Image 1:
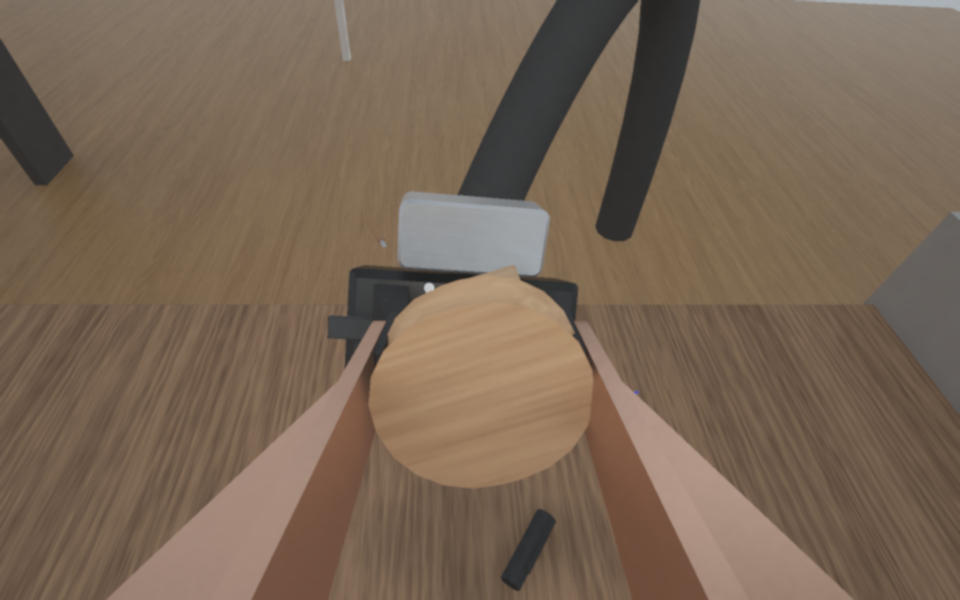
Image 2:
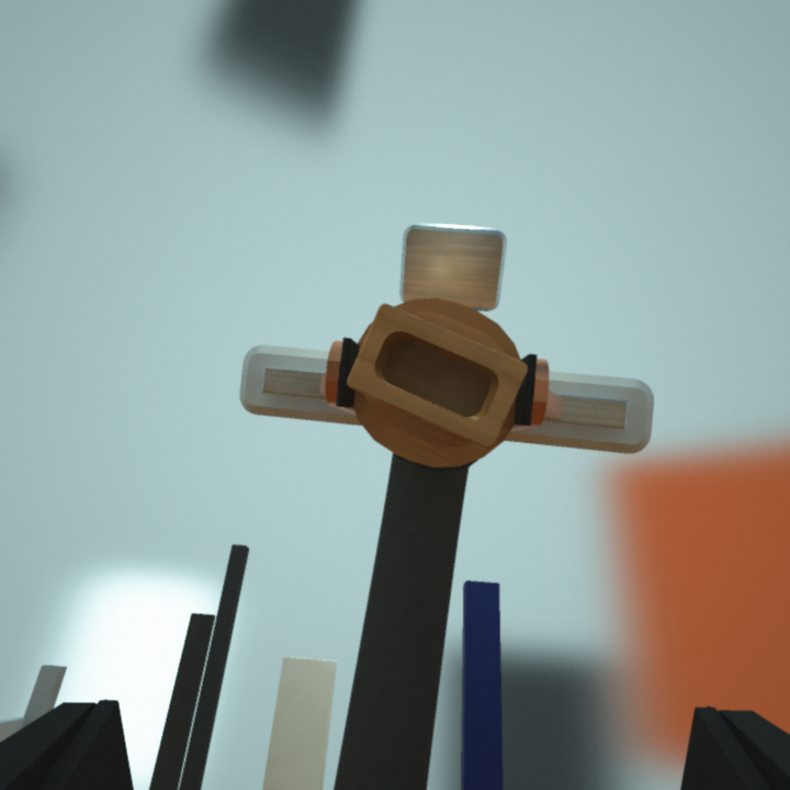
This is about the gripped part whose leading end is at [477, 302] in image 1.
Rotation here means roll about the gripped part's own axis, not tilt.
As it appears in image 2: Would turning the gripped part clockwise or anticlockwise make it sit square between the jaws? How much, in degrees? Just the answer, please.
18 deg anticlockwise

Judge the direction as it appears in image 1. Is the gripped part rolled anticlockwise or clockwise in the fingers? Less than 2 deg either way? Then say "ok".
anticlockwise

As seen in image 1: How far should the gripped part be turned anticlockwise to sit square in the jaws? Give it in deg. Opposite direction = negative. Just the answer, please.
-18
